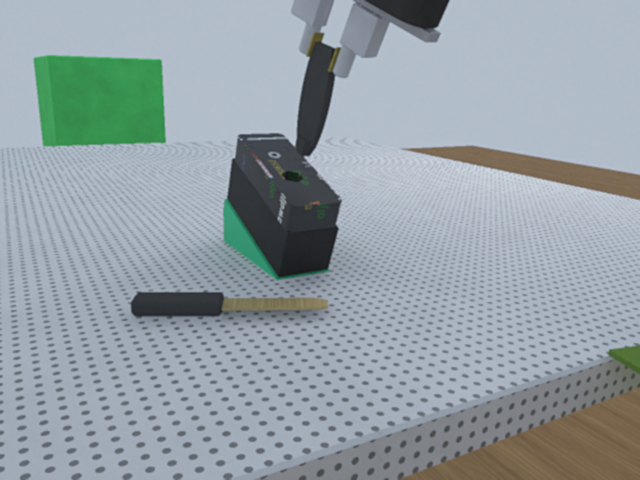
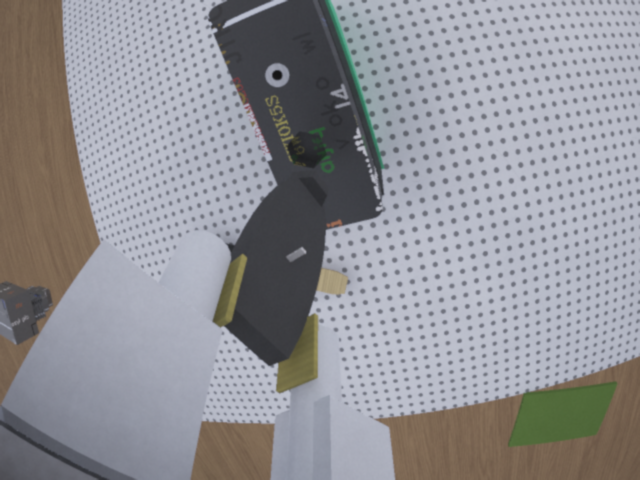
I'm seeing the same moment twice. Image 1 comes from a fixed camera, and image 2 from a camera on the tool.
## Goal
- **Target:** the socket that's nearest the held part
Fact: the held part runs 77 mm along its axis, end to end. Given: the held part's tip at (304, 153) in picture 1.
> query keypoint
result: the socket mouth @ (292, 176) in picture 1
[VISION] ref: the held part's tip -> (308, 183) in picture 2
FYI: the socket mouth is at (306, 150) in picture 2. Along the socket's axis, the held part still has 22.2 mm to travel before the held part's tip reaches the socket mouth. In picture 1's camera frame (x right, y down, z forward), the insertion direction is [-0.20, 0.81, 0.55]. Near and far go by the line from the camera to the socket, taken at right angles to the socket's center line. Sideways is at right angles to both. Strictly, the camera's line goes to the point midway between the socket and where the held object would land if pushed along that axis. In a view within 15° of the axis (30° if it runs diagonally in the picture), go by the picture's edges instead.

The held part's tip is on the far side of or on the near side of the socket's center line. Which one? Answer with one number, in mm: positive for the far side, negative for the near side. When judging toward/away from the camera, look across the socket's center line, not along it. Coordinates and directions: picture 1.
-4.7
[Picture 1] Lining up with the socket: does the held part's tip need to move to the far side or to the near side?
Far side
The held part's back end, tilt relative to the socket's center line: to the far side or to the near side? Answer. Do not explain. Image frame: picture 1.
Far side
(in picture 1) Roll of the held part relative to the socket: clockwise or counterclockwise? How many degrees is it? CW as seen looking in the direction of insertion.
Counterclockwise, 17°
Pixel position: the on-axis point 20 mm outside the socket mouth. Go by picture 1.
(297, 152)
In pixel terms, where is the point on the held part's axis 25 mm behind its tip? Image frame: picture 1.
(310, 120)
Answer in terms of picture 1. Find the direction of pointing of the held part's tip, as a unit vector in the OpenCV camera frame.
[-0.20, 0.83, 0.52]
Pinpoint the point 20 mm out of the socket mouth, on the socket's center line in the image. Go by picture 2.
(298, 167)
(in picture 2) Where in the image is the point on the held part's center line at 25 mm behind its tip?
(297, 213)
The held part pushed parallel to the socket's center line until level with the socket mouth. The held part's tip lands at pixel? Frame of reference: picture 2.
(316, 162)
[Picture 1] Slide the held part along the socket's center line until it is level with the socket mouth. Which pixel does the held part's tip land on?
(298, 180)
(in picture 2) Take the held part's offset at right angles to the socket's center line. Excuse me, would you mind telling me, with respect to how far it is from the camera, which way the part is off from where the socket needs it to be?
Too far from the camera
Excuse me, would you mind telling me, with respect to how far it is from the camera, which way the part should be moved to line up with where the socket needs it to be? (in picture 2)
Nearer the camera
